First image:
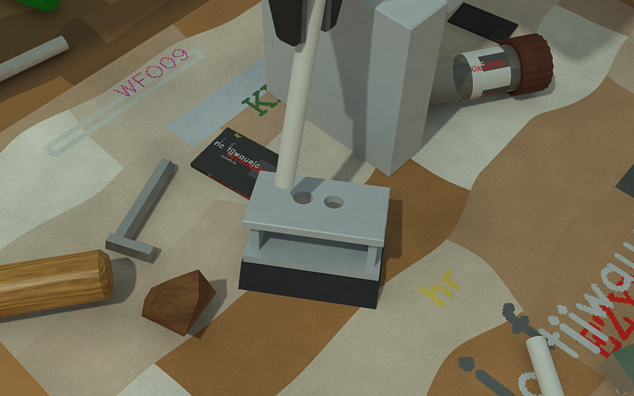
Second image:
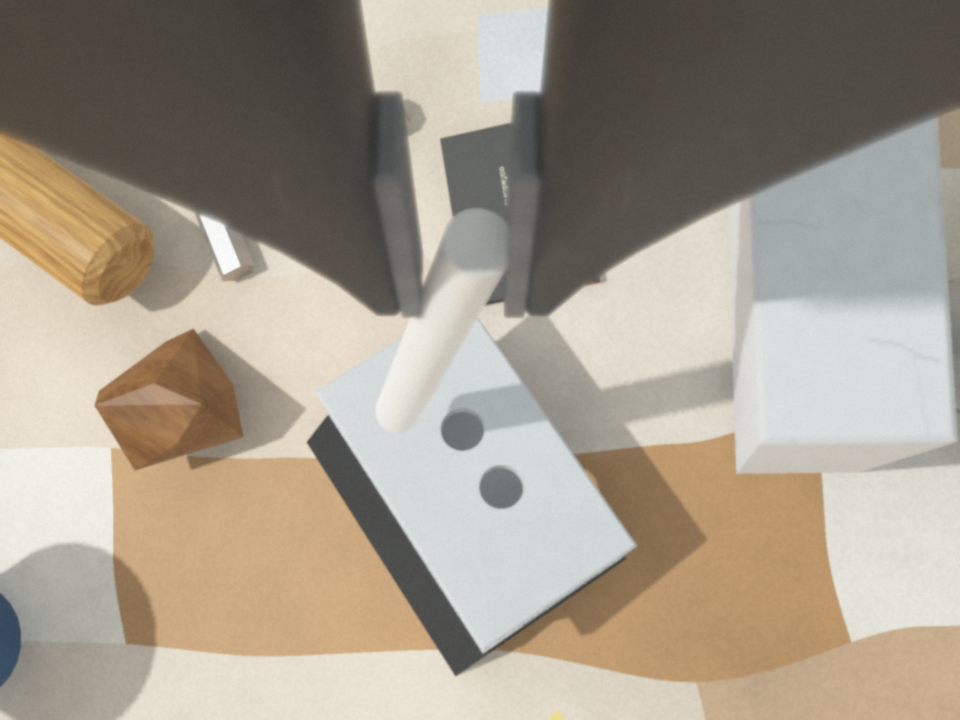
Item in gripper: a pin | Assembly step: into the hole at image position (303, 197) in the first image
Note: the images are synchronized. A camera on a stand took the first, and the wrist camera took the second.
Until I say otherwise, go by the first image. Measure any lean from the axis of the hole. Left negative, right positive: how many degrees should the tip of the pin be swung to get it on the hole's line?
6°
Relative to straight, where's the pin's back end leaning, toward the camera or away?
It's leaning away from the camera.
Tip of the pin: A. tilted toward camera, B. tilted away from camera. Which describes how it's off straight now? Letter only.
A
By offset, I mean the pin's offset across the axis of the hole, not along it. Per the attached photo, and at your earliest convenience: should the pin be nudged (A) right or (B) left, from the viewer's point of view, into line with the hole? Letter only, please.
A
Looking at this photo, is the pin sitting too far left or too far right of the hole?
It's sitting too far left.
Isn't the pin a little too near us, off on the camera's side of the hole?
Yes
